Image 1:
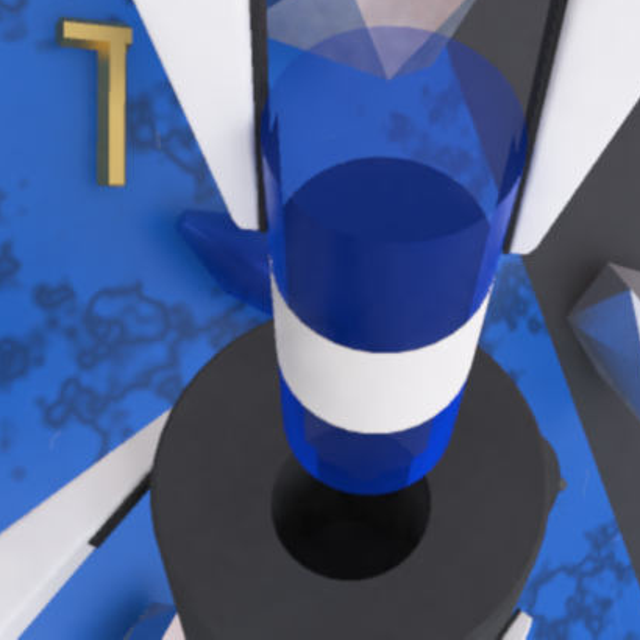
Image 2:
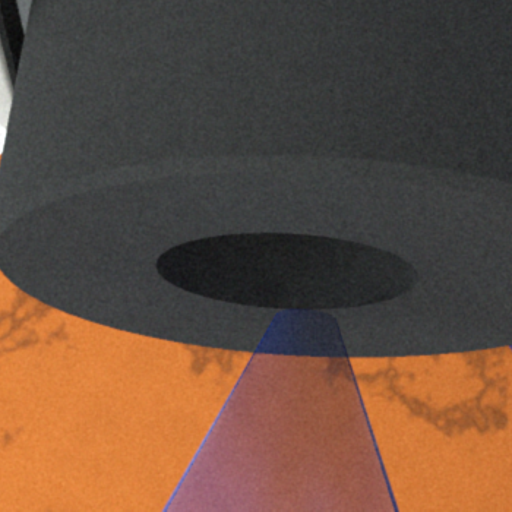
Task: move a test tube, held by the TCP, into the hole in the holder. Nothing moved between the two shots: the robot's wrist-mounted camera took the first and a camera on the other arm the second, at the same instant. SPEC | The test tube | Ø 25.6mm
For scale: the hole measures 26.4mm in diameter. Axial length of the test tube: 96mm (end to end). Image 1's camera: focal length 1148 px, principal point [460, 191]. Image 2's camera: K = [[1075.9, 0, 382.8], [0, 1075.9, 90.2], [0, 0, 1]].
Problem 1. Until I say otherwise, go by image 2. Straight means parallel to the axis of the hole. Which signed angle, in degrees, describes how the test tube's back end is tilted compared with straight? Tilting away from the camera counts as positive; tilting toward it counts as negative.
-4°
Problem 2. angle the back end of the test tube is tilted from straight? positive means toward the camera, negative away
+4°
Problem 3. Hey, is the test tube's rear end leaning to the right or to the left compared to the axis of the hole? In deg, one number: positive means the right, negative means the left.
-3
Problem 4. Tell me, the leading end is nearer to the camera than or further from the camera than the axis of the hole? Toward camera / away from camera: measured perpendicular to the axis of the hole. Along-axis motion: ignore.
Further
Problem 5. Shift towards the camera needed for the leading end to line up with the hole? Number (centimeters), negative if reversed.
0.6
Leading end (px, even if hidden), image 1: [364, 462]
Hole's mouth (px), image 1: [351, 501]
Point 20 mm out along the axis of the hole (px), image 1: [355, 450]
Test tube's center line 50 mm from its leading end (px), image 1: [376, 332]
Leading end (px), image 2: [306, 318]
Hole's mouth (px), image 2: [288, 275]
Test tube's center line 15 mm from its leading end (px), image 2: [290, 467]
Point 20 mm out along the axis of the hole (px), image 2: [274, 484]
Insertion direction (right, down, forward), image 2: [0.02, -0.90, 0.44]
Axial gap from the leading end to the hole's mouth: 0.3 cm
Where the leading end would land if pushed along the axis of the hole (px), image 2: [307, 291]
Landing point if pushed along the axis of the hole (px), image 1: [363, 469]
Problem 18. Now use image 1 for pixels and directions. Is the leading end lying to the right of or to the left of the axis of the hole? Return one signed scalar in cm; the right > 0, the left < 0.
0.2
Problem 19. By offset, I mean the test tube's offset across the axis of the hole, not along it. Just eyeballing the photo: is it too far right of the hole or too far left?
It's too far right.
